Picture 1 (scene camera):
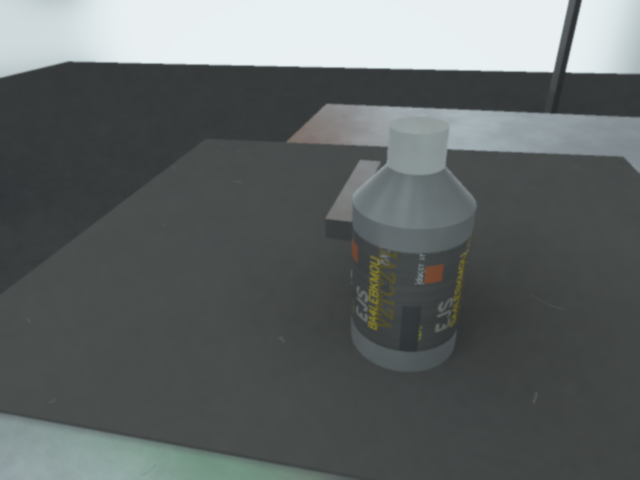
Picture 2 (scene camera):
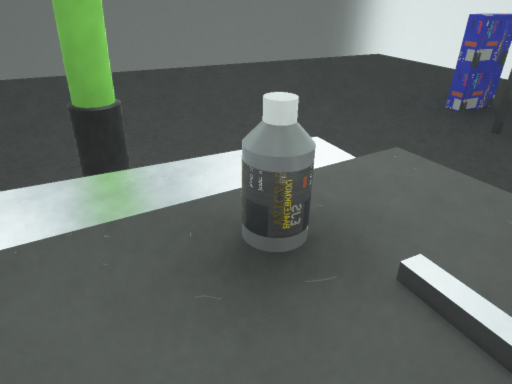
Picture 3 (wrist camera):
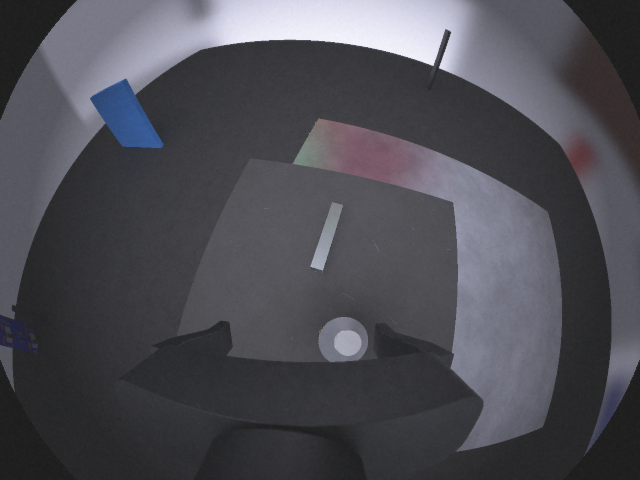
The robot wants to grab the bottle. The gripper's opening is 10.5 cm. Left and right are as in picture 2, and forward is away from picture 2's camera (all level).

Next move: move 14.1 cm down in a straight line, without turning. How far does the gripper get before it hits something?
About 7.2 cm
